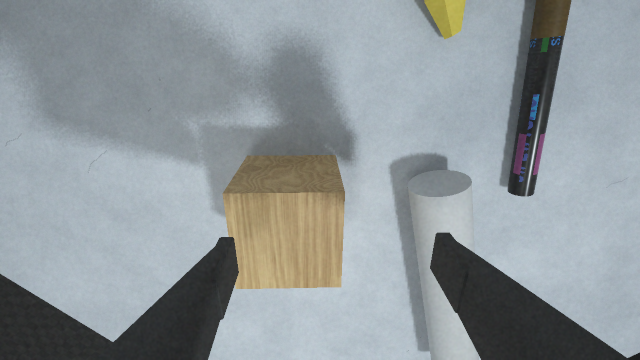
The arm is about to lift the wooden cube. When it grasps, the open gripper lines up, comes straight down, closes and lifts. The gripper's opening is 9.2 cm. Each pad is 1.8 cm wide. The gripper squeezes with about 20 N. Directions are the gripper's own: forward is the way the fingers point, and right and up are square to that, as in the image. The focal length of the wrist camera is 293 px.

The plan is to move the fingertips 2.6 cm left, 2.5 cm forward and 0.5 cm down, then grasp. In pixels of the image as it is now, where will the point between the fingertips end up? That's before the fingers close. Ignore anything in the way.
(285, 234)

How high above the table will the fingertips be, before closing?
5.6 cm

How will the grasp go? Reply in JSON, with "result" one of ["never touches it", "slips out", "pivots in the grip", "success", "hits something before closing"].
{"result": "success"}

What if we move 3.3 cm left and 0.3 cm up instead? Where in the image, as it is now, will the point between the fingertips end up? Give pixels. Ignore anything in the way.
(264, 249)

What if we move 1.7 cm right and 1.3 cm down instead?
(369, 274)
